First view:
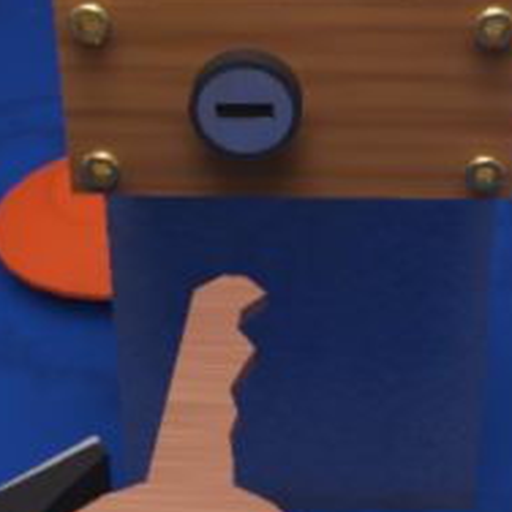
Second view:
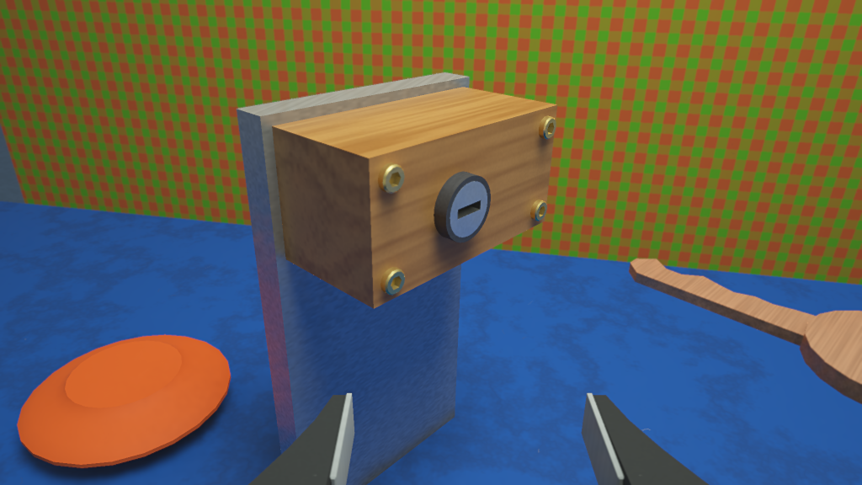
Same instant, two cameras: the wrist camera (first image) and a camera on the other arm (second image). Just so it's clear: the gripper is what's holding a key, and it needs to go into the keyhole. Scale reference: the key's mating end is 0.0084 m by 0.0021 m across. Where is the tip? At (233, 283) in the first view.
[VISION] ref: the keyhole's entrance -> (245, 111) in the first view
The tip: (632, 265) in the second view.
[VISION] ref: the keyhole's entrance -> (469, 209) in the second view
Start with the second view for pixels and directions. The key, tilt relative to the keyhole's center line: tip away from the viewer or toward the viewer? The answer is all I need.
Away
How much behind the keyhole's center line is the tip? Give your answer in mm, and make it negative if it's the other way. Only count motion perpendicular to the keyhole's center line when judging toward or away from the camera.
1.8
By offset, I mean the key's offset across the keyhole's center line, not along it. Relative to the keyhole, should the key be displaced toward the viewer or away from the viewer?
Toward the viewer
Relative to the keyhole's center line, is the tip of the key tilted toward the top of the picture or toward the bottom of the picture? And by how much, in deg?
Up, 1°
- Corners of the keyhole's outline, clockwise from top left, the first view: (215, 103), (274, 103), (274, 119), (216, 118)
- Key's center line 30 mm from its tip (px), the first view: (195, 474)
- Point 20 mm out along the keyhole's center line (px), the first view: (234, 180)
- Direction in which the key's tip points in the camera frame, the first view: [0.04, -0.39, 0.92]
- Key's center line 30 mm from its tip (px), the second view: (791, 324)
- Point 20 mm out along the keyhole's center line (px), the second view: (537, 233)
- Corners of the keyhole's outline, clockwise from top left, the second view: (457, 209), (480, 199), (480, 209), (457, 219)
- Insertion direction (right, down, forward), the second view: [-0.73, -0.31, 0.61]
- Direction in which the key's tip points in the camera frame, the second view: [-0.70, -0.32, 0.64]
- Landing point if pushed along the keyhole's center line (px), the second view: (473, 209)
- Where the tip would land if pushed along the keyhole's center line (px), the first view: (257, 114)
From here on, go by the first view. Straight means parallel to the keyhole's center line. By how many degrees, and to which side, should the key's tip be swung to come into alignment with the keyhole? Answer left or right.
2 degrees, left
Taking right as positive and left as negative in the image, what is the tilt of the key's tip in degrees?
2°
